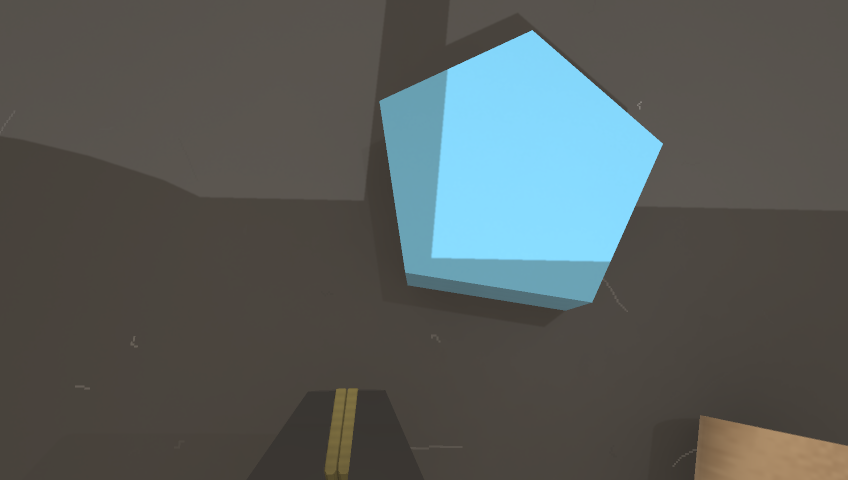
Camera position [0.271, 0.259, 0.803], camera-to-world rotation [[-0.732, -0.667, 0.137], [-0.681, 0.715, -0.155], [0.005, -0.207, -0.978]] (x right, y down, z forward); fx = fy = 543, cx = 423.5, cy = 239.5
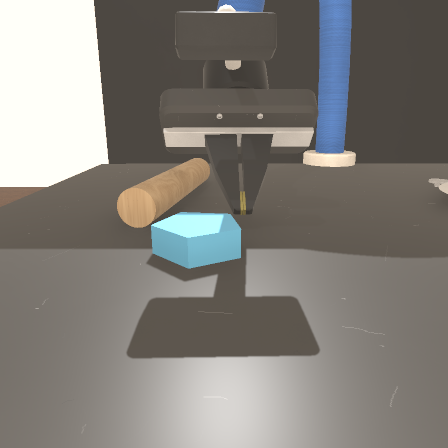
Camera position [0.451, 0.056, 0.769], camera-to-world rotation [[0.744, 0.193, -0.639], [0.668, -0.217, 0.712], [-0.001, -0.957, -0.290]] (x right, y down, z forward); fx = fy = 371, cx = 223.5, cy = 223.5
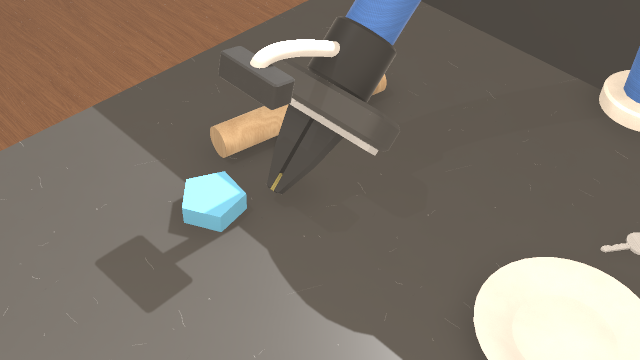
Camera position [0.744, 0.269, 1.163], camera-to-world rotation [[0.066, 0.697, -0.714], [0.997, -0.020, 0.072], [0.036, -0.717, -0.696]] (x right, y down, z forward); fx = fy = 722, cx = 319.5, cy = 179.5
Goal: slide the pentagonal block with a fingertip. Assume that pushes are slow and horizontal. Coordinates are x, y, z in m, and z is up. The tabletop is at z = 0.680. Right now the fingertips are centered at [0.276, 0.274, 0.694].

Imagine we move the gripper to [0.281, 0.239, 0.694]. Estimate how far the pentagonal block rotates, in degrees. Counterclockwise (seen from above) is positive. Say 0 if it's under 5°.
0

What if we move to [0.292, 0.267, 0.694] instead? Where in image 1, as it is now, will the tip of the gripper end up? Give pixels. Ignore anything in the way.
[316, 311]
